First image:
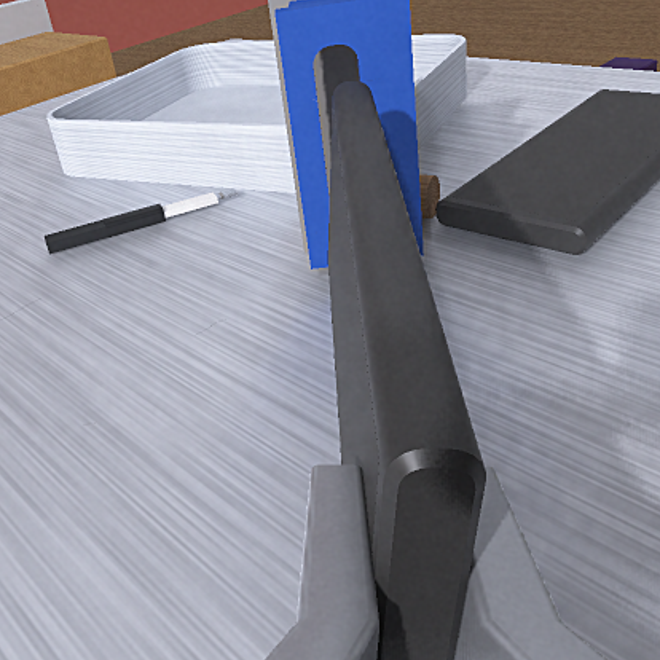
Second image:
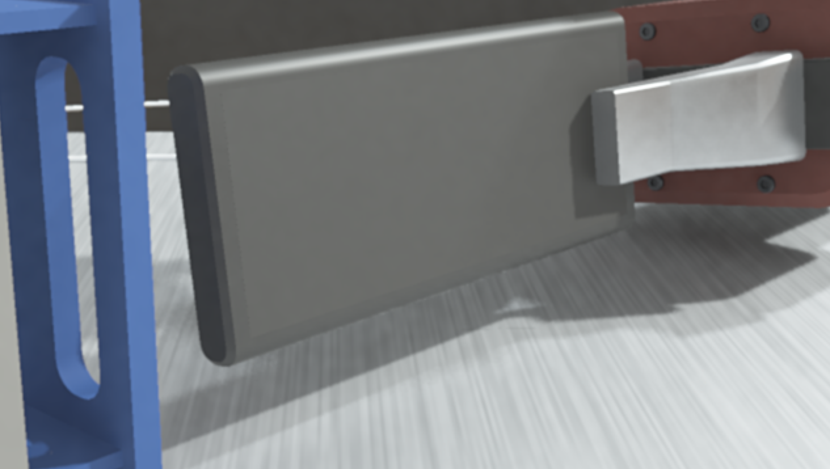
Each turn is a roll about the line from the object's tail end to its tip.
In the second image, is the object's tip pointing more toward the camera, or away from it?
Toward
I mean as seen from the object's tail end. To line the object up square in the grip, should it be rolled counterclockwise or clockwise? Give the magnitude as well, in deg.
0°
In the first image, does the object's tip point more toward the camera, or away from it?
Away
